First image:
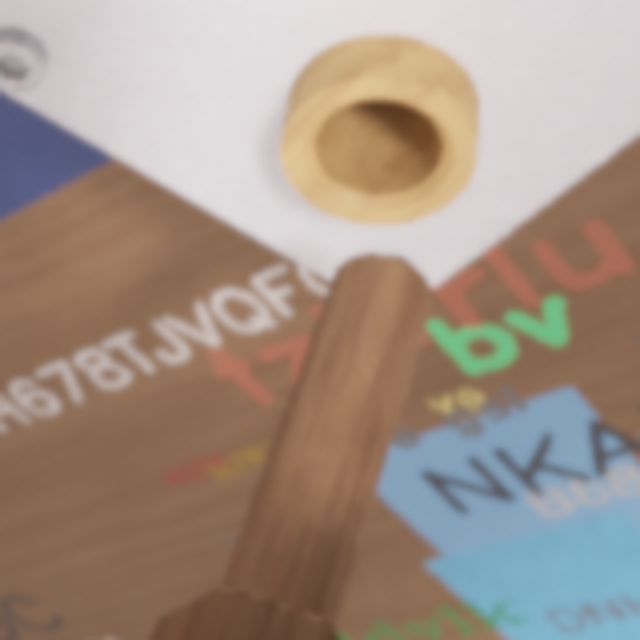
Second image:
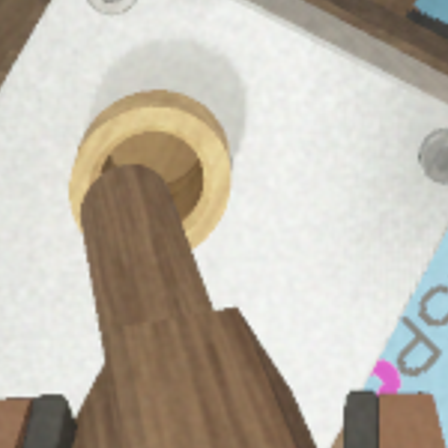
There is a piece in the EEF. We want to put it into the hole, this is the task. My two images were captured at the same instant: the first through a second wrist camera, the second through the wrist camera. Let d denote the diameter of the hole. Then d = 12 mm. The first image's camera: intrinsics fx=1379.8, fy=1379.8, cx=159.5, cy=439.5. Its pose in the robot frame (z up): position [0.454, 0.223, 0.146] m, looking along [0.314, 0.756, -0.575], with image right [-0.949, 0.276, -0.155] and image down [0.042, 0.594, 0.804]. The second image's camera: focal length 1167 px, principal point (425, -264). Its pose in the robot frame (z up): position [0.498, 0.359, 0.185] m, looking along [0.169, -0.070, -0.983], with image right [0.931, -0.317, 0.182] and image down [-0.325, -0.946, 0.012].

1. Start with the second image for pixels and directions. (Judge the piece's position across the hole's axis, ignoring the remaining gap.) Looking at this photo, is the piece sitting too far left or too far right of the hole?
It's sitting too far left.
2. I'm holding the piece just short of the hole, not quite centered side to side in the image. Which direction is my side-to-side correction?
Rightward.
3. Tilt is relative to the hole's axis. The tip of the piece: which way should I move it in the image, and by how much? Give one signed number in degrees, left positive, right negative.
-10°
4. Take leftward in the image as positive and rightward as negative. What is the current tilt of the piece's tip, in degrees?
10°
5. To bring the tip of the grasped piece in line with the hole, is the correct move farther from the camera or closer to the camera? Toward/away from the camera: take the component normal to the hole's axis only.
Farther
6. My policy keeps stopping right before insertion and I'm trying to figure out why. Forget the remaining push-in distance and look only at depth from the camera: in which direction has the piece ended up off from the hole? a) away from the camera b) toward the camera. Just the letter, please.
b
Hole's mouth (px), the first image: (377, 156)
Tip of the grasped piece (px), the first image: (385, 280)
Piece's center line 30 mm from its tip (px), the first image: (296, 550)
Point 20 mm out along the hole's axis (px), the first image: (362, 317)
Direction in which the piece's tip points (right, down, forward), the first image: [0.32, -0.76, 0.56]
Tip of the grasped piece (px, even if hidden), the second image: (124, 203)
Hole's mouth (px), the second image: (151, 185)
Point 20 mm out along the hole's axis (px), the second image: (140, 265)
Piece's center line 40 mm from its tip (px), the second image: (183, 418)
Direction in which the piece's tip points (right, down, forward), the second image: [-0.35, -0.01, 0.94]
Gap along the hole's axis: 1.25 cm
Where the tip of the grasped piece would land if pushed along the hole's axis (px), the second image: (132, 159)
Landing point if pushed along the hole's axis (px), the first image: (393, 183)
